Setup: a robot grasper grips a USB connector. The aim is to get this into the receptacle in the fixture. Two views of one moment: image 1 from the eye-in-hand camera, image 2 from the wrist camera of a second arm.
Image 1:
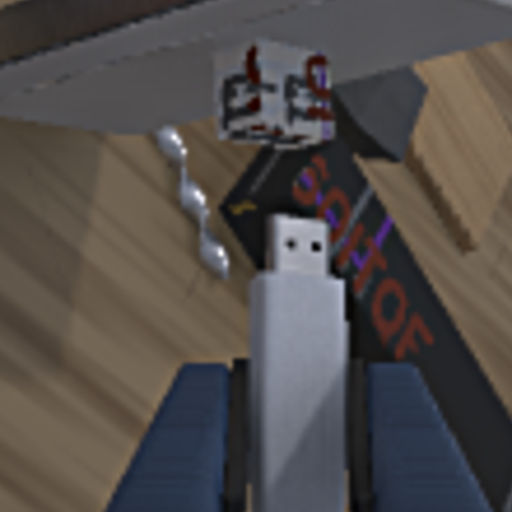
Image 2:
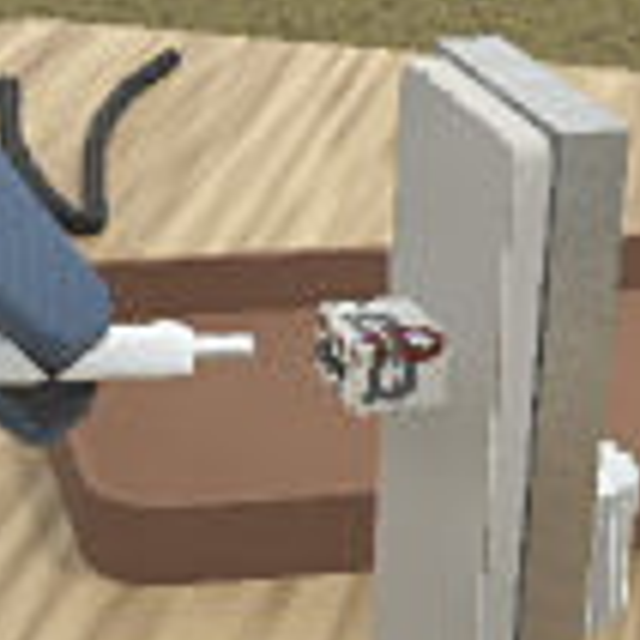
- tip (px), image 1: (297, 219)
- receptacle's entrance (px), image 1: (276, 139)
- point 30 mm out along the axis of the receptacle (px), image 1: (293, 392)
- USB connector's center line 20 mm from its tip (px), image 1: (297, 392)
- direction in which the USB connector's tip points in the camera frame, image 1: [0.00, -0.90, 0.43]
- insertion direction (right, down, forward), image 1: [-0.07, -0.93, 0.35]
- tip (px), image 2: (247, 346)
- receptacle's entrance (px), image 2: (334, 358)
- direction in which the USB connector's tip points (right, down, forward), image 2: [0.99, -0.04, 0.14]
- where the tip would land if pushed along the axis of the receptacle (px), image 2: (335, 338)
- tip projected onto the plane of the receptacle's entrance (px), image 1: (292, 135)

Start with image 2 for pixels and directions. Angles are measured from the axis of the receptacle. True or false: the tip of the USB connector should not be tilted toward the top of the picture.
False

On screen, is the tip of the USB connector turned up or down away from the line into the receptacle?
down

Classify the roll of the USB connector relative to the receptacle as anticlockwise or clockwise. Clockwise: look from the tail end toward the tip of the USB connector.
anticlockwise

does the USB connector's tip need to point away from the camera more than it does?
yes

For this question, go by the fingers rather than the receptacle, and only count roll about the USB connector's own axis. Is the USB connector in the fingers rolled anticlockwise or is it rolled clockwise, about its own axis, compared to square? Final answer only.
clockwise

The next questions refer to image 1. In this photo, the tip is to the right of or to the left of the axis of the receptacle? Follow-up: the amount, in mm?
2 mm right

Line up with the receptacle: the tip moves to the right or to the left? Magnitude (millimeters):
2 mm left

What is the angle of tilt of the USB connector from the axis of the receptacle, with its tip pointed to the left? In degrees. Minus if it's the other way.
-4

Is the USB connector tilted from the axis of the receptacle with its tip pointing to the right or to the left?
right
